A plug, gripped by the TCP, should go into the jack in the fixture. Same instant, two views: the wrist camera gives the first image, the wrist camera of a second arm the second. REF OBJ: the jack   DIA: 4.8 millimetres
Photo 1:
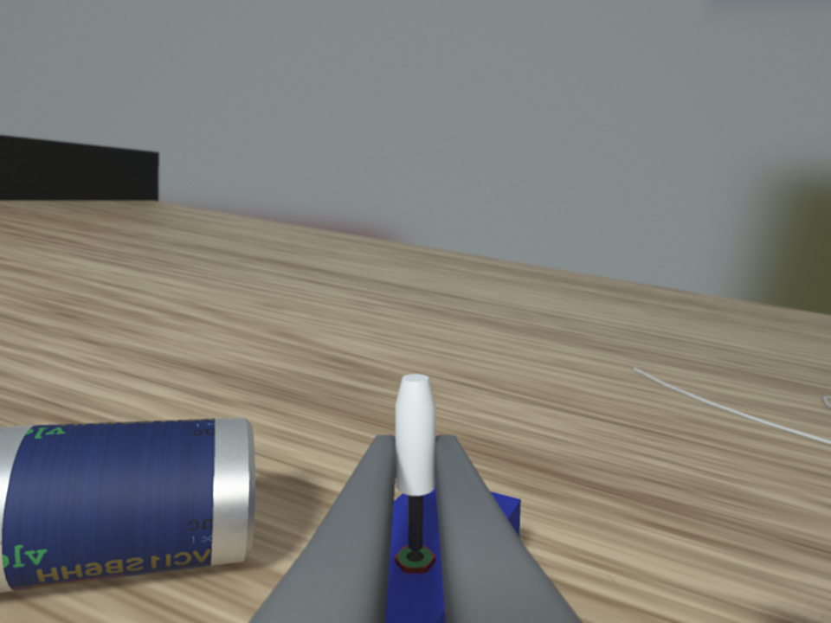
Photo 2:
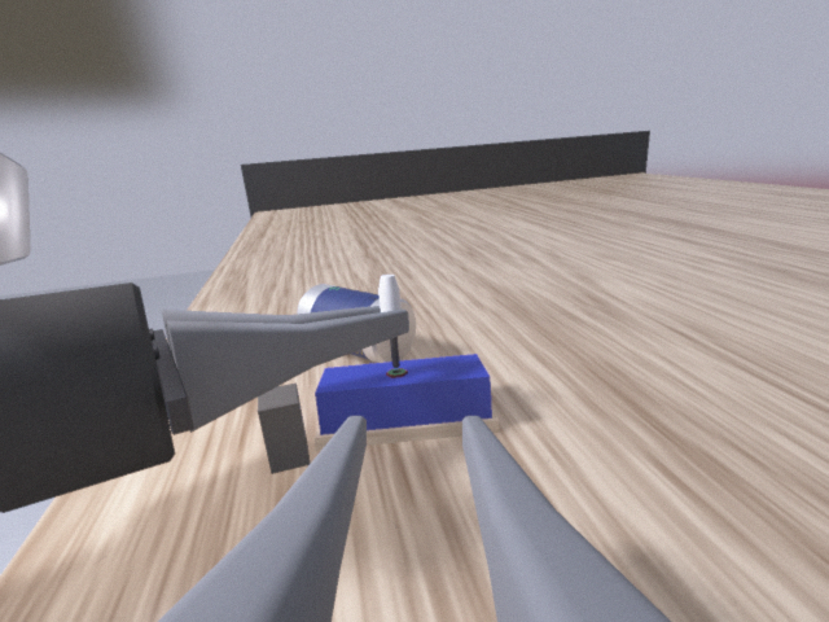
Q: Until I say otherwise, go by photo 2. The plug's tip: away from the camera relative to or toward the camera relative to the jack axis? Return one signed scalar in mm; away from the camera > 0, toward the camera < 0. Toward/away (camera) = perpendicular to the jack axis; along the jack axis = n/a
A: -0.1
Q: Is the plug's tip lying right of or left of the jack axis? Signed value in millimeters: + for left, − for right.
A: 0.1
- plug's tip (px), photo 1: (415,548)
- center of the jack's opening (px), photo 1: (415,556)
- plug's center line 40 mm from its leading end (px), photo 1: (415,405)
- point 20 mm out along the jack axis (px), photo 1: (415,487)
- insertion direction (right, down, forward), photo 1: [0.00, 0.98, 0.18]
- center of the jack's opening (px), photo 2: (396,371)
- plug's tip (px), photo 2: (396,367)
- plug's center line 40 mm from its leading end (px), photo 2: (389,290)
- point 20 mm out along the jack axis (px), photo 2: (393,334)
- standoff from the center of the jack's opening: 2.5 mm
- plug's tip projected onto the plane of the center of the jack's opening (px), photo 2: (396,371)
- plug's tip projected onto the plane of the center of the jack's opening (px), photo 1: (415,556)
